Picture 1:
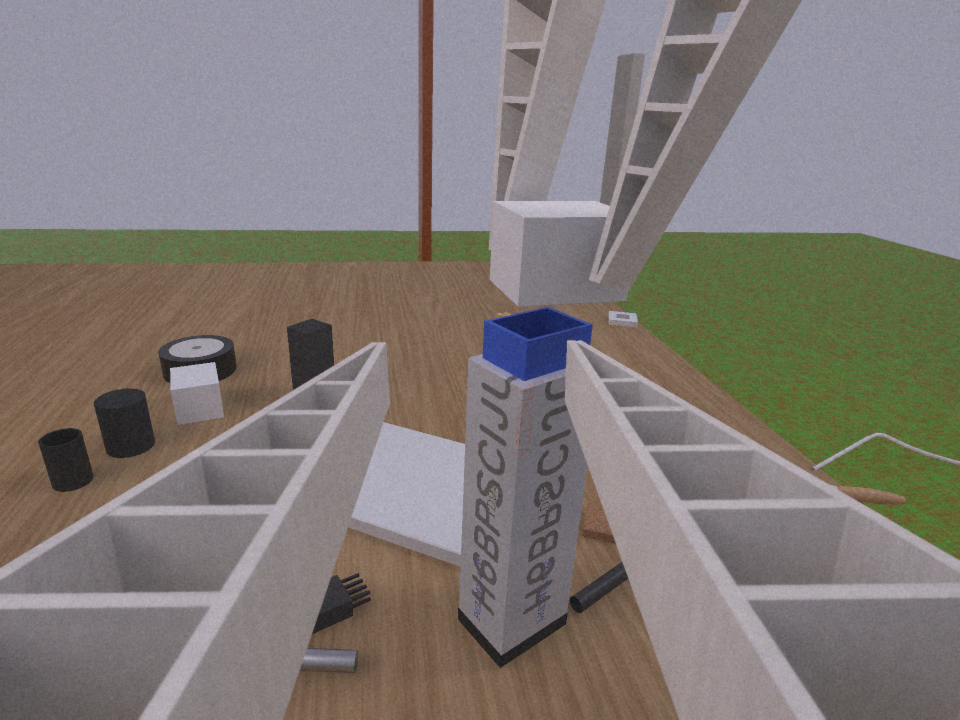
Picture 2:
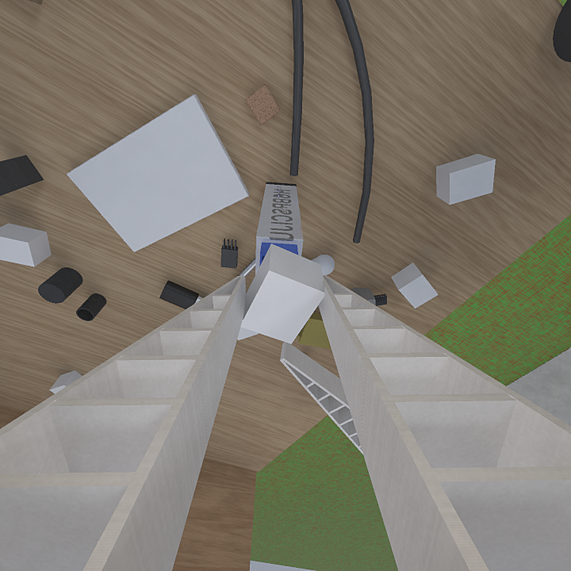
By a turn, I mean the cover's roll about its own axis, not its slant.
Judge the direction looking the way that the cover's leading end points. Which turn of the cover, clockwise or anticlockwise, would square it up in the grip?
anticlockwise
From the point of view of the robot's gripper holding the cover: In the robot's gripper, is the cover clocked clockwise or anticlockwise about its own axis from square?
clockwise
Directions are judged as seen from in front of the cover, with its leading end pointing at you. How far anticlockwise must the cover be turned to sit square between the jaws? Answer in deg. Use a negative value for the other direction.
-26
